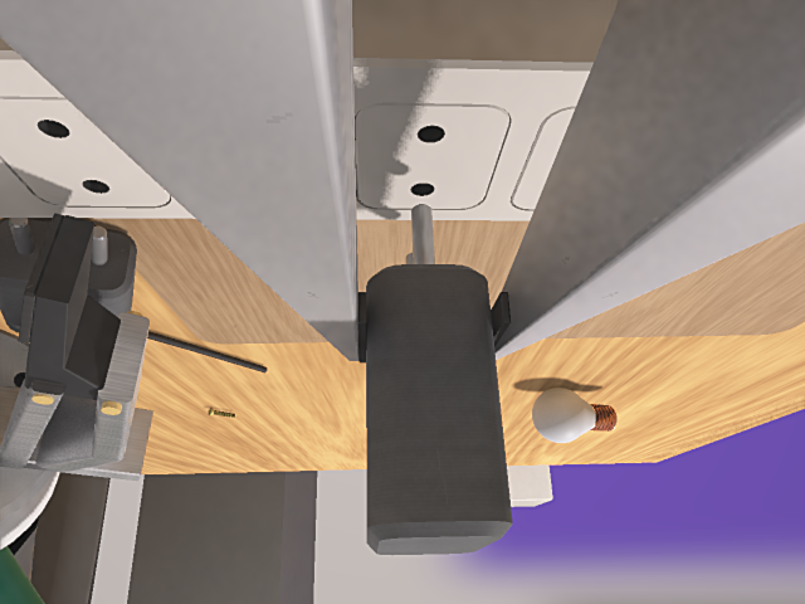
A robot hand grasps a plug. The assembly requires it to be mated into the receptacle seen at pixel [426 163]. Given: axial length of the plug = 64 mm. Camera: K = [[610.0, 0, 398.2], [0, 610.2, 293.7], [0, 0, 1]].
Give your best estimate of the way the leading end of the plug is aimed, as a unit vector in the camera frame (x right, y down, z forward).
[-0.03, -0.89, 0.45]
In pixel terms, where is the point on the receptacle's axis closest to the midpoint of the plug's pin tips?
(427, 195)
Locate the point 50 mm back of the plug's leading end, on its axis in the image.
(428, 463)
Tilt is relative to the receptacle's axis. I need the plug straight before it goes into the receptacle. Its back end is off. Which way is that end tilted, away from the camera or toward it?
Toward the camera.
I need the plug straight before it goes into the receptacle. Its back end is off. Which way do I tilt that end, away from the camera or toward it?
Away from the camera.
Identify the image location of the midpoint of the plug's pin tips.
(417, 233)
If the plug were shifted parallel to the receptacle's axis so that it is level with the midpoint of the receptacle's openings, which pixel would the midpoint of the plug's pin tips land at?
(416, 204)
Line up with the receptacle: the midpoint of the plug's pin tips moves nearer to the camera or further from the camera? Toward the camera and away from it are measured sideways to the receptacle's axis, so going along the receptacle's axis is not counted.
Nearer
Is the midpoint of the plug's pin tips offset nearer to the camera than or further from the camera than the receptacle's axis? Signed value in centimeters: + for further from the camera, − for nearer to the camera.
1.54
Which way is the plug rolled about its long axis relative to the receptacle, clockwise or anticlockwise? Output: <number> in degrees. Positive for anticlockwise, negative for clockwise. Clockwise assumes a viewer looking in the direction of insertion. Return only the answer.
0.0
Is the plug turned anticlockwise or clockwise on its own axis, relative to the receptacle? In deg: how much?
0.0 deg
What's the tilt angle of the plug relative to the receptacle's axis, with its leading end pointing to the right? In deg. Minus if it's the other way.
-0.5
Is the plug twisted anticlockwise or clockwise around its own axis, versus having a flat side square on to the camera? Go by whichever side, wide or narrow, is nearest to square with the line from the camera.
Clockwise
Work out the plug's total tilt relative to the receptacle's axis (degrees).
4.1 deg
